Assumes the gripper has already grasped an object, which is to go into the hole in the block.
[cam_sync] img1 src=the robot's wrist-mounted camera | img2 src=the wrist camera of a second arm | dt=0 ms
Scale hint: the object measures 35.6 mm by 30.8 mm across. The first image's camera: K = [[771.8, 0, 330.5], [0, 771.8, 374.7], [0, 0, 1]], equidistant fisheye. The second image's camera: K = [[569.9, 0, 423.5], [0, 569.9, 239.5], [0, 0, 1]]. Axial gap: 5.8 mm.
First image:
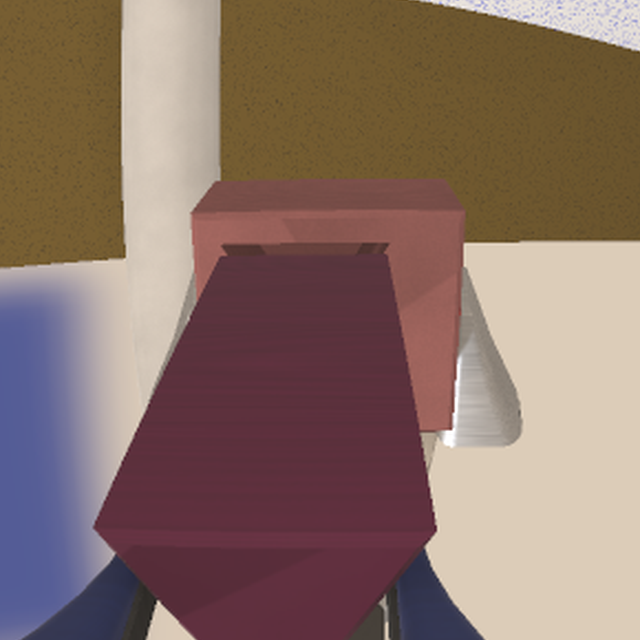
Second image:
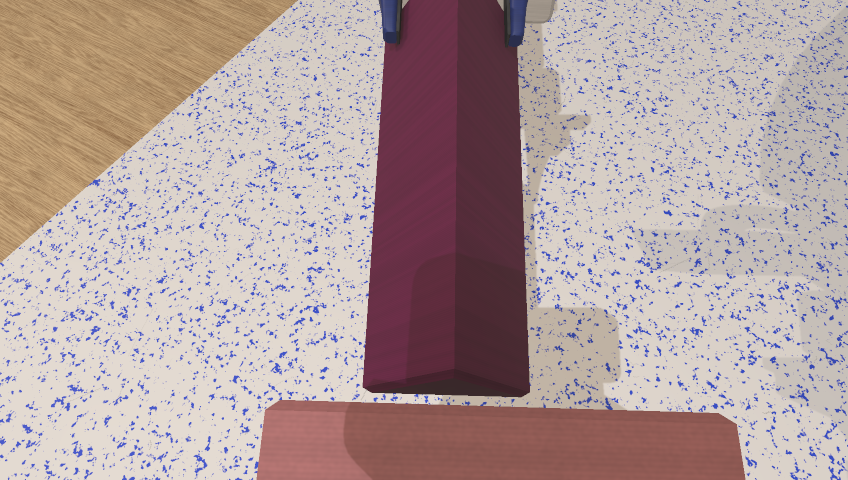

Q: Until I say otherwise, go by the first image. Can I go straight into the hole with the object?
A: Yes. It's lined up and straight, so push it straight in.
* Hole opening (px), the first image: [305, 289]
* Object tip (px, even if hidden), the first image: [304, 298]
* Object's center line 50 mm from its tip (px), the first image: [290, 407]
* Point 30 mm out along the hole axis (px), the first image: [299, 342]
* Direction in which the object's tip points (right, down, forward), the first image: [0.01, -0.44, 0.90]
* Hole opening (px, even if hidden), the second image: [447, 421]
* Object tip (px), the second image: [448, 390]
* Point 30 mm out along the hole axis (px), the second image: [449, 271]
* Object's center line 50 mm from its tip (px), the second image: [451, 162]
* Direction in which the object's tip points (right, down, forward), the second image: [-0.03, 0.93, -0.36]
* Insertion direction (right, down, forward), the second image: [-0.03, 0.93, -0.36]
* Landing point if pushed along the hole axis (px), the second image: [447, 421]
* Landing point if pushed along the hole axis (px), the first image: [305, 289]
